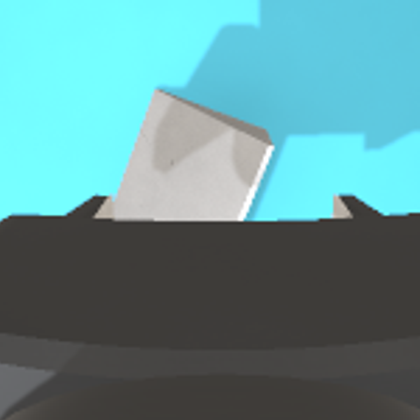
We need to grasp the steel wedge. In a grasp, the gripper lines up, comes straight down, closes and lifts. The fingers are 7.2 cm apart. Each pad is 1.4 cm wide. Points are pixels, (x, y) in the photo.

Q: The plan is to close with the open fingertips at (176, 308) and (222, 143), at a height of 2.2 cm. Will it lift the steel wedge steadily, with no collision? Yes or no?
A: No
